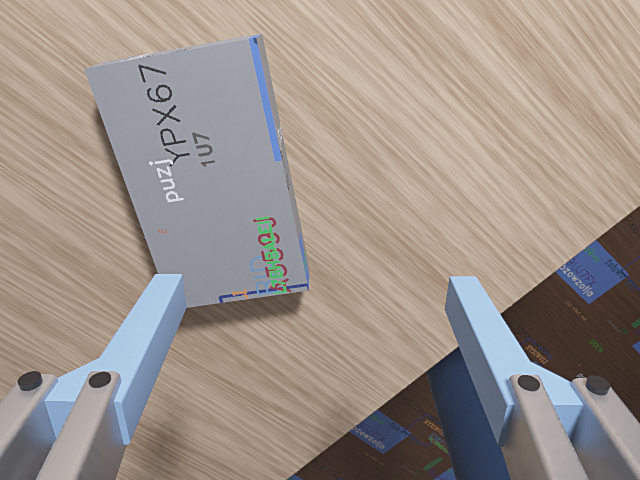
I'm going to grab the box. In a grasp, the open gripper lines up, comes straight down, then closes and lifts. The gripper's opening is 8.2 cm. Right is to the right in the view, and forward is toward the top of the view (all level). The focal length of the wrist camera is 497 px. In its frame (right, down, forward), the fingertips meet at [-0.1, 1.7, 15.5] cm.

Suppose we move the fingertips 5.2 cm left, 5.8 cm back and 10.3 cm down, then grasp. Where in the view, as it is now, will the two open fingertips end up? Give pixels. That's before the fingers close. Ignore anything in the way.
[147, 278] and [296, 280]

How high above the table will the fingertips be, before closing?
1.1 cm

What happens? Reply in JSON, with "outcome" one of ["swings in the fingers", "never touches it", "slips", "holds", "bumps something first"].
{"outcome": "bumps something first"}
